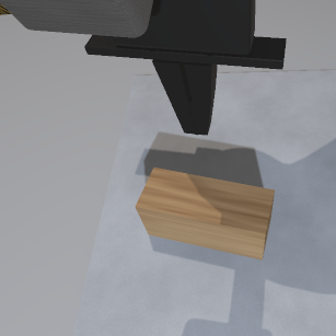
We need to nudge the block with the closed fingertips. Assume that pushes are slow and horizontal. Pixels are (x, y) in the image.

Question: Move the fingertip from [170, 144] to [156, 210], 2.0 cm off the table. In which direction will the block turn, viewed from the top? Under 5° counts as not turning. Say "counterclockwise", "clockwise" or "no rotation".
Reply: counterclockwise

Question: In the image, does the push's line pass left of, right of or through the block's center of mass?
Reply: Left of it

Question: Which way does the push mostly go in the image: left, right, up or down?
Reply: down
